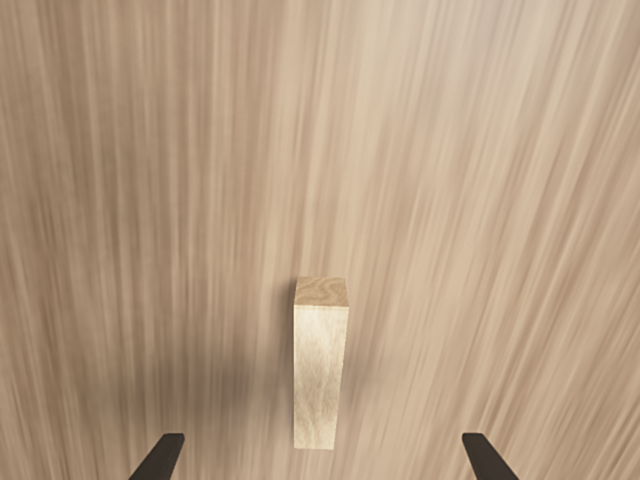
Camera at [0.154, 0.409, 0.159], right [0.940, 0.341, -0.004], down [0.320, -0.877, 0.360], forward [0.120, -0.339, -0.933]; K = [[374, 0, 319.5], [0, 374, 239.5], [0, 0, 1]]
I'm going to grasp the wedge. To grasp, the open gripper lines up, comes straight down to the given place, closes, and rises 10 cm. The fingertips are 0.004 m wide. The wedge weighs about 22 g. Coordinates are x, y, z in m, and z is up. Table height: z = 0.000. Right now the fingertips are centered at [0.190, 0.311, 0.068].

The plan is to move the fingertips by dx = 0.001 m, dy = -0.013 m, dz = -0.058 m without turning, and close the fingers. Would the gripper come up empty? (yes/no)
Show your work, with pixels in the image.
Open fingertips: [221, 354] and [408, 354]
Their height above the table: 0.009 m
Way in: clear.
The fingers overlap it by 0.010 m from their tips.
Width at the pads: 0.021 m
Once gripped, the pads press on it head-on.
Weight: about 22 g
Center of mass: [318, 357], 0.003 m horizontally from the middle of where it's gripped
The pads can hold that.
Answer: no
